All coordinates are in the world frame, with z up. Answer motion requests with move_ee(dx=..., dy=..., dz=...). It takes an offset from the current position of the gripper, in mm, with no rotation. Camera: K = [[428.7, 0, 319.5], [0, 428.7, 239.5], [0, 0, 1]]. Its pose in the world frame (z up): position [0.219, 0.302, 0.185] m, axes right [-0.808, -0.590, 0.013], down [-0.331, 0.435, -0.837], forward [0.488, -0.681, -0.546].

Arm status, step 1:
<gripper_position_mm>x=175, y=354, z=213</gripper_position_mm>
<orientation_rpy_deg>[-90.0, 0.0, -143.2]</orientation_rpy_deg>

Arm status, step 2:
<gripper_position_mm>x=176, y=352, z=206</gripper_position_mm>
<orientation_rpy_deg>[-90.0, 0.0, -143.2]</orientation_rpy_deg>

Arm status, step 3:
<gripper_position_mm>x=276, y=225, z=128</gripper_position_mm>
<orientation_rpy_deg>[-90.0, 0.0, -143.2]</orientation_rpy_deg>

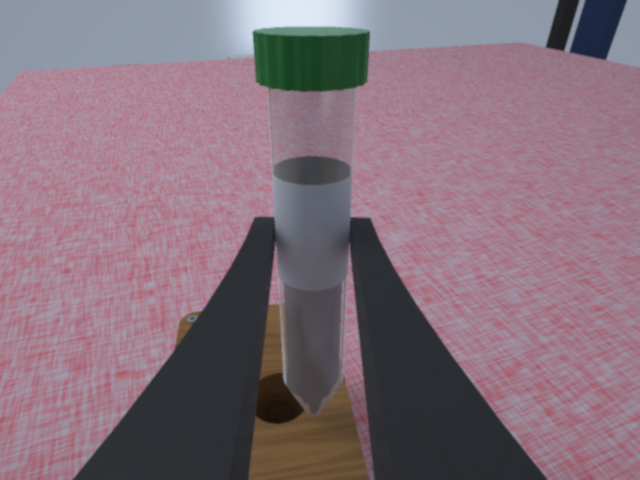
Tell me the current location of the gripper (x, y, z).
x=276, y=225, z=128

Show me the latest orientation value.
[-90.0, 0.0, -143.2]

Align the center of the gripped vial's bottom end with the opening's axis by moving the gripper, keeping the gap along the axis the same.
move_ee(dx=15, dy=0, dz=0)
